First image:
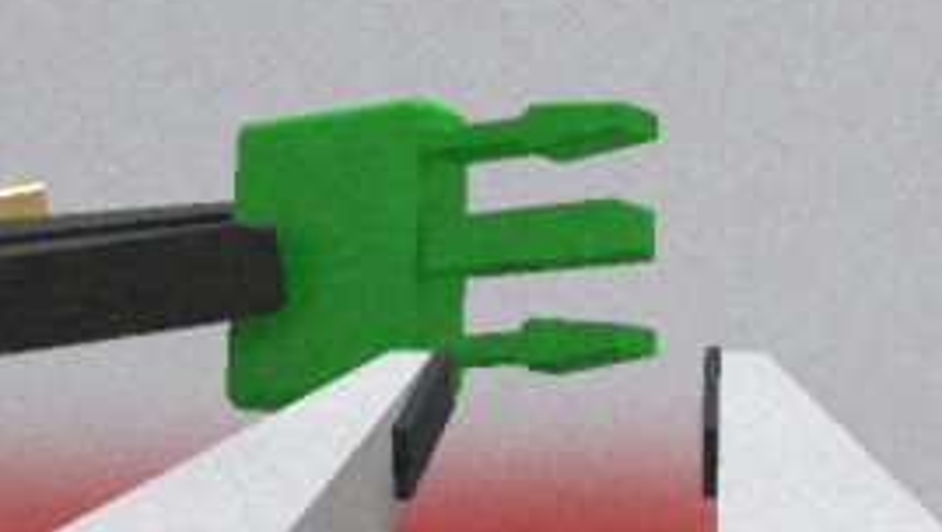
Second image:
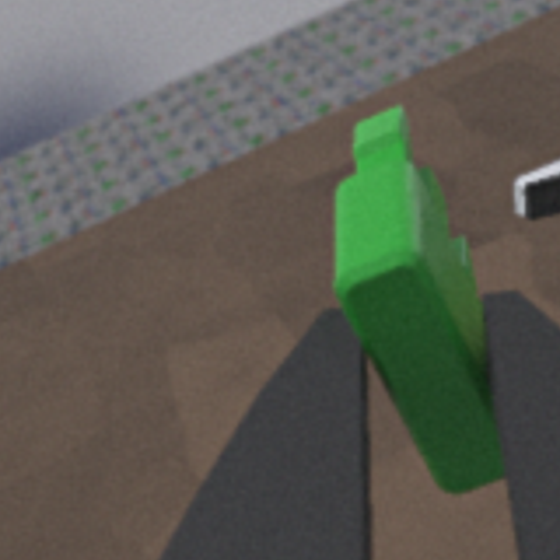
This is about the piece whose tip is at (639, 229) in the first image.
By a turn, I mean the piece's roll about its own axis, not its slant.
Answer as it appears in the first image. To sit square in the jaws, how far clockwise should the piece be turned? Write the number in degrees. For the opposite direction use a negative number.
-18
